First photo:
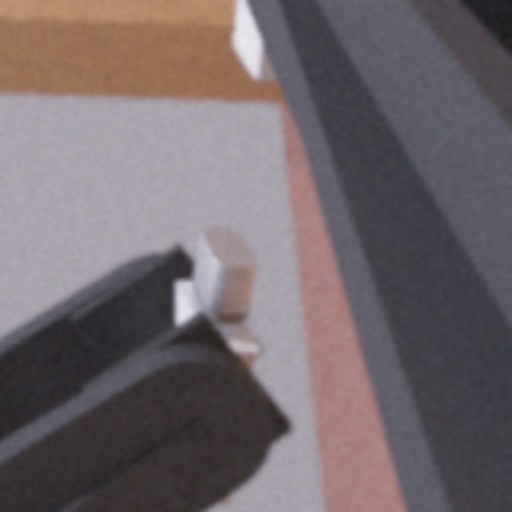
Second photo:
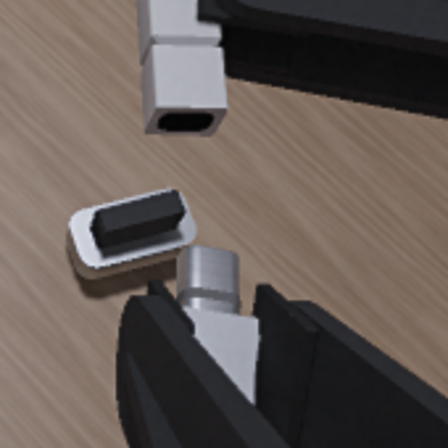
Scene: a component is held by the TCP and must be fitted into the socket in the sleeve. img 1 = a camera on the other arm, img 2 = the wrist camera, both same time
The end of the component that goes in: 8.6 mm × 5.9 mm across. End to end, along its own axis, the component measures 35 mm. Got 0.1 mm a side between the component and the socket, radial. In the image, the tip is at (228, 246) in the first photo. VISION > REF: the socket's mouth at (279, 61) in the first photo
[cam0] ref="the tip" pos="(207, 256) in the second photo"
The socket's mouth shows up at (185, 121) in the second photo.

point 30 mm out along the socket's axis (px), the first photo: (259, 277)
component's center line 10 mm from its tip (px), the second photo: (208, 317)
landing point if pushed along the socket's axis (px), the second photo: (195, 107)
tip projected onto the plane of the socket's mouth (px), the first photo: (244, 61)

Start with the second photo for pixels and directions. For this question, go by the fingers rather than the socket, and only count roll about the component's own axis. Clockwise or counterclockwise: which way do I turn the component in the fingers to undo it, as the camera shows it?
counterclockwise

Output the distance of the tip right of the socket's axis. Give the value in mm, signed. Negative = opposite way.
1.7

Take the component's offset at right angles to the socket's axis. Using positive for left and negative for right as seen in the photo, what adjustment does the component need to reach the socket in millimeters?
+1.7 mm

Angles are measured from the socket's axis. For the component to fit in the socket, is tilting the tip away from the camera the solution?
No

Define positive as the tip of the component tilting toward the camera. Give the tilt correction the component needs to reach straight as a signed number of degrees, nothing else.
4

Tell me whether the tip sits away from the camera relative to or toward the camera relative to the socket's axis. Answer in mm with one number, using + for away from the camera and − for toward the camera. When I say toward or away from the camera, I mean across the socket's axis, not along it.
-4.1
